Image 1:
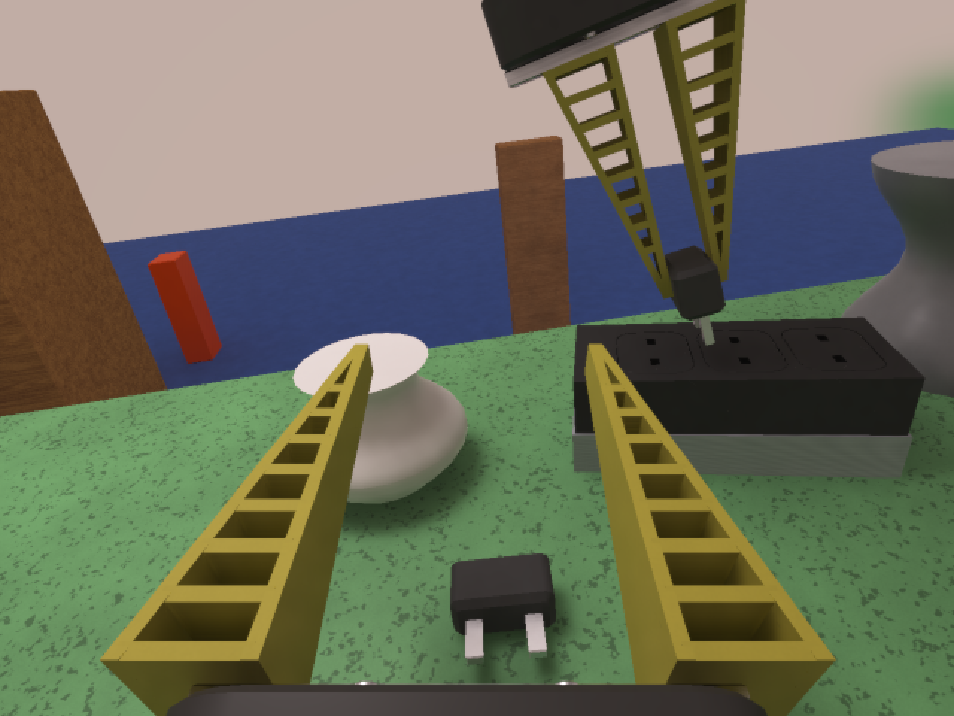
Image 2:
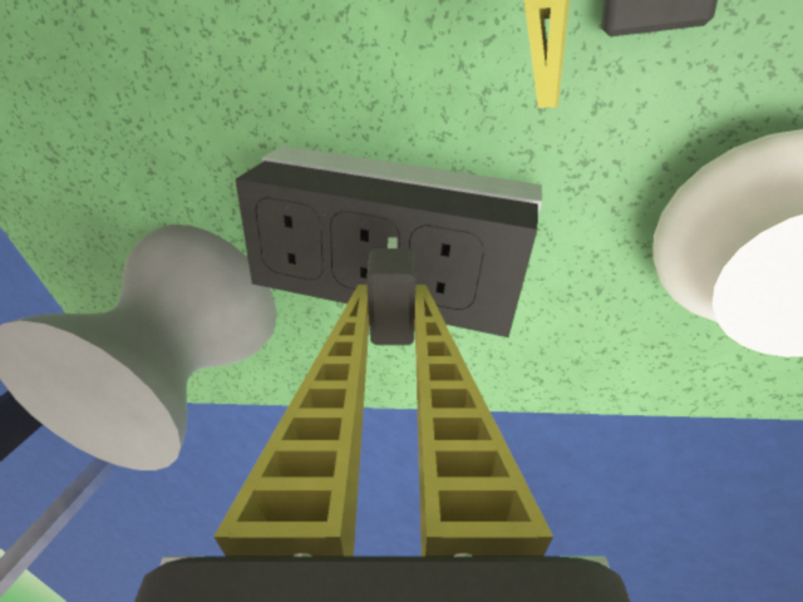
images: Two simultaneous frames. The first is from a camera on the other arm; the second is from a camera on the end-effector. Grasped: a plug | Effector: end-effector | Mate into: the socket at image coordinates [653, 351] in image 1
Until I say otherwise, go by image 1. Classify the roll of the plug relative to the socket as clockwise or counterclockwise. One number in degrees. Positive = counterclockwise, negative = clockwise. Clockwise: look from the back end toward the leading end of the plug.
3.1
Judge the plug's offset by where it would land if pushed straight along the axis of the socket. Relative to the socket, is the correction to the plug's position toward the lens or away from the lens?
Away from the lens
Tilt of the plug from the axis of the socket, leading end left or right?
Right
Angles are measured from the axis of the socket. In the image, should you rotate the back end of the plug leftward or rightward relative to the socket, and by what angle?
Rightward, 15.2°
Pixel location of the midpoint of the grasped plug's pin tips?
(703, 333)
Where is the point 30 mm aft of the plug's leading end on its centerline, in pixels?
(690, 276)
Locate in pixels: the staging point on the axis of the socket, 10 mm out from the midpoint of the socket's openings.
(653, 333)
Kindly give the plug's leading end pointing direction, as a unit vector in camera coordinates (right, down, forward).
[0.34, 0.87, 0.36]
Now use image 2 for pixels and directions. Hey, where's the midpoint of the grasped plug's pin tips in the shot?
(393, 262)
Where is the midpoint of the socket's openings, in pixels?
(442, 269)
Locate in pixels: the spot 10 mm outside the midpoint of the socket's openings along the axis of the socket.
(439, 280)
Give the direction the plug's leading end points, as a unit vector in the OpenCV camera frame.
[0.00, -0.64, 0.77]
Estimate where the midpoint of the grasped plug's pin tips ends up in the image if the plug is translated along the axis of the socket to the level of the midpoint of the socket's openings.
(399, 250)
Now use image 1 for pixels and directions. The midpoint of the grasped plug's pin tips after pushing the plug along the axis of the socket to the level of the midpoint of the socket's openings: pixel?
(702, 356)
